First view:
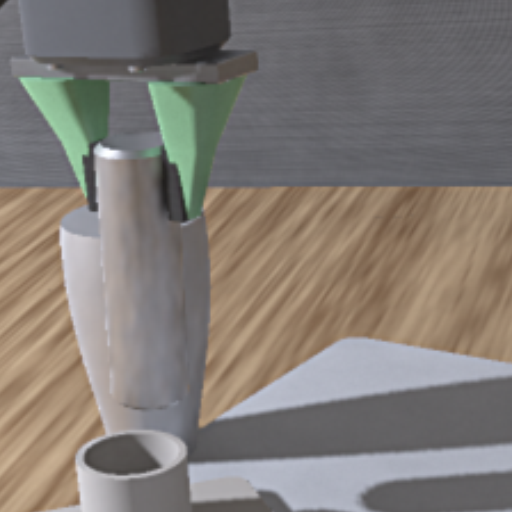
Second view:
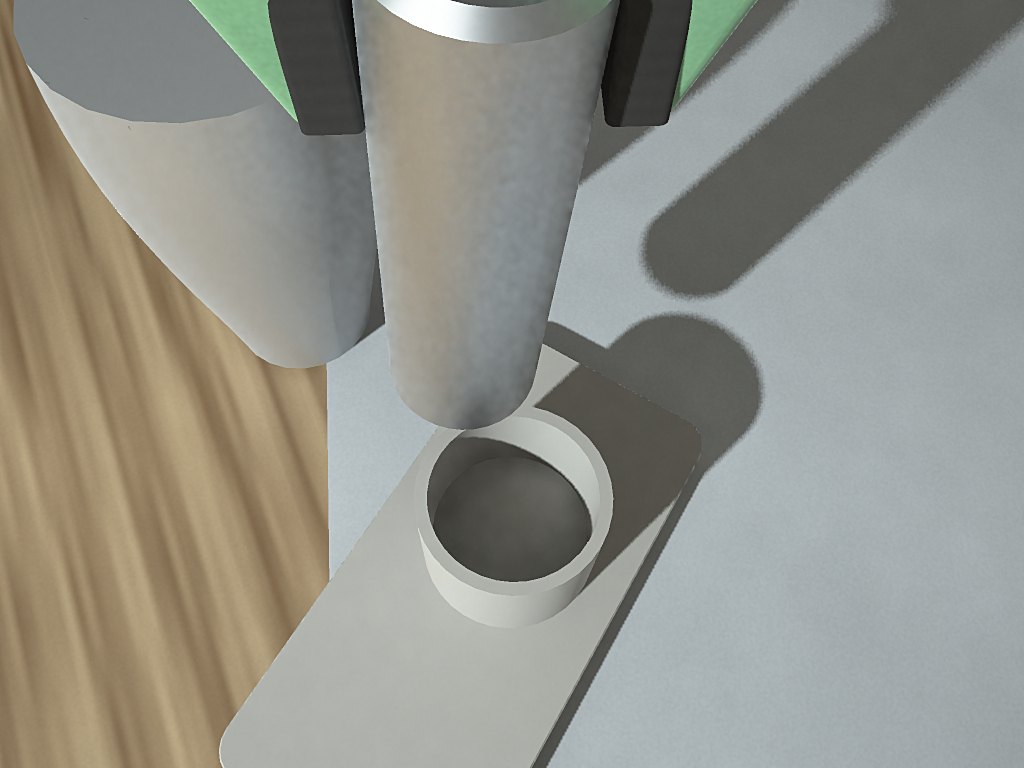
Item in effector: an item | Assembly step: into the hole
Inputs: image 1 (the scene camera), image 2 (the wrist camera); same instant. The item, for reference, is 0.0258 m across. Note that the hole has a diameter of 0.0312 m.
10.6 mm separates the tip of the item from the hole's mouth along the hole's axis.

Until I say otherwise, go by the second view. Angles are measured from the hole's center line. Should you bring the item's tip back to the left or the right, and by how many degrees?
The right, 3°
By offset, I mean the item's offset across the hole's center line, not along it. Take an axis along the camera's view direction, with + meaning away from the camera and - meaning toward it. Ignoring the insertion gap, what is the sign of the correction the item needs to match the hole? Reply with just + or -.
-
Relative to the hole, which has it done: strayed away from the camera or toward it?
away
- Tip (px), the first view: (150, 396)
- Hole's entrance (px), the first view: (130, 453)
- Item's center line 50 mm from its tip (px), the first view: (142, 255)
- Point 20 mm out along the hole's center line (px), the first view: (125, 397)
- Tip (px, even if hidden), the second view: (463, 367)
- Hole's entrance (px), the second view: (513, 495)
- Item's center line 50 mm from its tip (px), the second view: (473, 190)
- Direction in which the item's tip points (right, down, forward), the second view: [-0.08, 0.44, 0.90]
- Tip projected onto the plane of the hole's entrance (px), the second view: (464, 393)
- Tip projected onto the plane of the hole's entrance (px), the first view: (153, 424)
